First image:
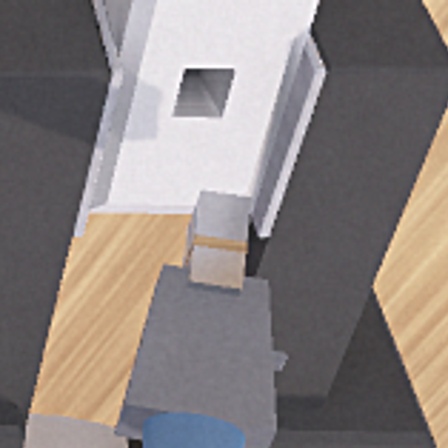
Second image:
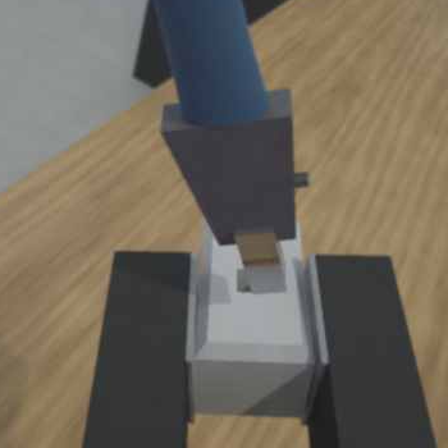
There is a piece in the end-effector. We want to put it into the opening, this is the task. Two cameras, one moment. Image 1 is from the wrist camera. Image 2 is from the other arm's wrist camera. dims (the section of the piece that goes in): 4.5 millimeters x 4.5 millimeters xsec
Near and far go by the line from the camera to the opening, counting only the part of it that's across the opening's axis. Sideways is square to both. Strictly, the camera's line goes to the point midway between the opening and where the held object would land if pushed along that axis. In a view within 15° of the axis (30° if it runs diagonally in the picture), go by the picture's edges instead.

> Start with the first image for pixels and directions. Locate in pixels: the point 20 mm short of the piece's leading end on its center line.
[203, 349]
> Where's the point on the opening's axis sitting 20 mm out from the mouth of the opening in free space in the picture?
[252, 183]
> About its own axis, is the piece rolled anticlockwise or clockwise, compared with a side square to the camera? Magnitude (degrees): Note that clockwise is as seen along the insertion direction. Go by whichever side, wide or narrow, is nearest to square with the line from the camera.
11.3 degrees clockwise
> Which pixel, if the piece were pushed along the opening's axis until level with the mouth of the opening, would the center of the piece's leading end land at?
[198, 170]
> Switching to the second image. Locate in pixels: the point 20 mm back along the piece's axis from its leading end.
[244, 184]
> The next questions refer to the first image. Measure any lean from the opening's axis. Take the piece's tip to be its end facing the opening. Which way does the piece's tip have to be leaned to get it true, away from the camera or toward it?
Away
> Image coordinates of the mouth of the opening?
[203, 93]
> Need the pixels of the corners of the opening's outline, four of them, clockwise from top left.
[184, 68], [236, 69], [222, 117], [171, 117]
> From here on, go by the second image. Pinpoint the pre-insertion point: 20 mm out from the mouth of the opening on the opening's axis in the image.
[261, 178]
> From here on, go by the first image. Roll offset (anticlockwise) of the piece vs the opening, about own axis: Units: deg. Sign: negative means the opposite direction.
-0.9
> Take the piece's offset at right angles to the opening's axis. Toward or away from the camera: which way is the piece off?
Away from the camera
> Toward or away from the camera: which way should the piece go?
Toward the camera
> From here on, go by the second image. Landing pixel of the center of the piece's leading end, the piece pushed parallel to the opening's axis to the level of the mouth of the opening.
[264, 322]
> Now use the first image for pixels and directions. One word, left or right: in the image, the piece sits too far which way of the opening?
left
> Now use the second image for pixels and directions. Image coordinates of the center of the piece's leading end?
[269, 279]
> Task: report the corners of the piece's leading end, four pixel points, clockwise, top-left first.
[252, 265], [285, 263], [286, 292], [252, 295]
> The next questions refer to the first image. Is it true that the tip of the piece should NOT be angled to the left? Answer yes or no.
no
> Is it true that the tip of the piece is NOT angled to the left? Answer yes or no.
yes
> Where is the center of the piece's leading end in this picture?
[218, 211]
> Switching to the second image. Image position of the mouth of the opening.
[252, 280]
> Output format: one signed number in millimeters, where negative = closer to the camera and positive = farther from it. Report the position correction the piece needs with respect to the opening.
7.6
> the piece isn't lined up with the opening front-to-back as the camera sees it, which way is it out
forward, toward the camera
